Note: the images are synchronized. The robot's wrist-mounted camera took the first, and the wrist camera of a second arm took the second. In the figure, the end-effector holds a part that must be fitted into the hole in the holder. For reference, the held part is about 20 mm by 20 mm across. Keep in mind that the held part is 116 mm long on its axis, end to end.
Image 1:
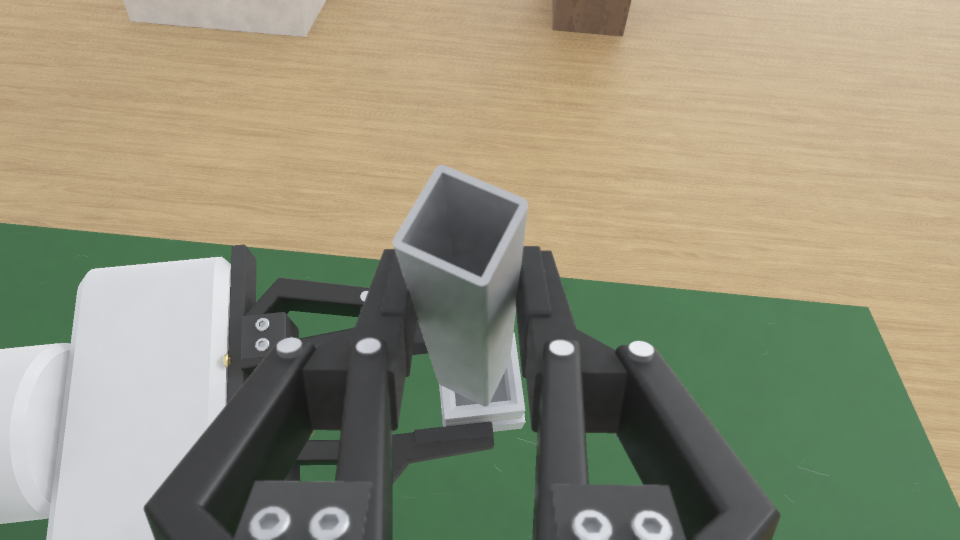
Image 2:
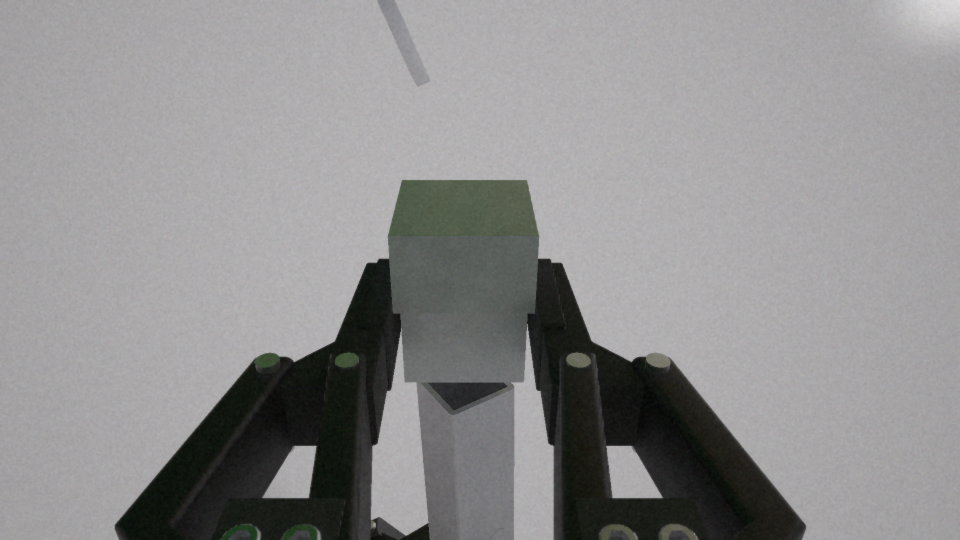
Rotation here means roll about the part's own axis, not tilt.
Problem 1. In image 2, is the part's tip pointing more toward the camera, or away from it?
Toward

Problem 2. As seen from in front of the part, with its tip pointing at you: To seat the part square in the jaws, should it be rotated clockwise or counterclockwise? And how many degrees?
Clockwise, 26 degrees

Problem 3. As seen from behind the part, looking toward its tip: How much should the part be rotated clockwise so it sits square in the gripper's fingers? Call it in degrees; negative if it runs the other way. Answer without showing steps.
-26

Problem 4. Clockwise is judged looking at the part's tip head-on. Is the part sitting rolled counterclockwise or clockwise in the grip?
Counterclockwise

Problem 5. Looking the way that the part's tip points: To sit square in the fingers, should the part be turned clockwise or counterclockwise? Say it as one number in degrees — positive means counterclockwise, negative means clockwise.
26
